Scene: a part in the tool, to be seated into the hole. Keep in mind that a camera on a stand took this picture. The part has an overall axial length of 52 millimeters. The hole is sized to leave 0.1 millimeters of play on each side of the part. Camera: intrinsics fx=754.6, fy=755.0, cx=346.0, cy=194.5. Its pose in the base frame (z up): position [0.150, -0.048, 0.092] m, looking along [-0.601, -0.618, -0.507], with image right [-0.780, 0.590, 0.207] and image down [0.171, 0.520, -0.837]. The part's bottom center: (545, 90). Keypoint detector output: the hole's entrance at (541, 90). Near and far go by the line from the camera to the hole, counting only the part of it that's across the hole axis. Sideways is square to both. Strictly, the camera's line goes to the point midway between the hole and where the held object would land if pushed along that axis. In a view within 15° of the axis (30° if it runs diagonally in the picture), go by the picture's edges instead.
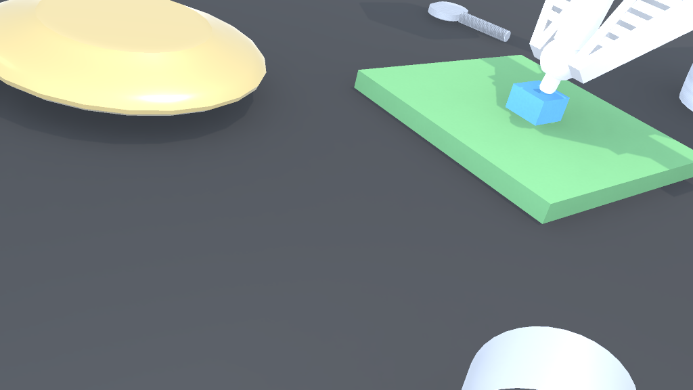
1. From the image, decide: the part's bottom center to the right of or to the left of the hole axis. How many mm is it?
right, 1 mm

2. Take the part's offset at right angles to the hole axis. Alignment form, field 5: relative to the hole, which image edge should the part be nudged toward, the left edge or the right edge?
Left edge

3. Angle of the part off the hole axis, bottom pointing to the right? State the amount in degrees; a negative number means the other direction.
-7

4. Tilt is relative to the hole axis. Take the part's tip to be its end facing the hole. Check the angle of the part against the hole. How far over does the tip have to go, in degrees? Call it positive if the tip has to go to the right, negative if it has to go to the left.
+7°

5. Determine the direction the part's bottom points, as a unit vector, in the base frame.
[0.10, -0.08, -0.99]
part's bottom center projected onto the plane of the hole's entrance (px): (544, 92)
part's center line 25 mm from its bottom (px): (585, 15)

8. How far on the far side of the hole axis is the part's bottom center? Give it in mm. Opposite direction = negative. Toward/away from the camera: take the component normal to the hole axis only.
-1

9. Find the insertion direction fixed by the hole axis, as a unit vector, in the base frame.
[0.00, 0.00, -1.00]

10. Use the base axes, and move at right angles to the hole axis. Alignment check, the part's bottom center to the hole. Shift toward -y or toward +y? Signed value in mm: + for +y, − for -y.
-1
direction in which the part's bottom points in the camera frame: [-0.33, 0.80, 0.49]
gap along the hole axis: 1 mm
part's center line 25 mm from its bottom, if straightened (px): (575, 12)
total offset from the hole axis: 1 mm
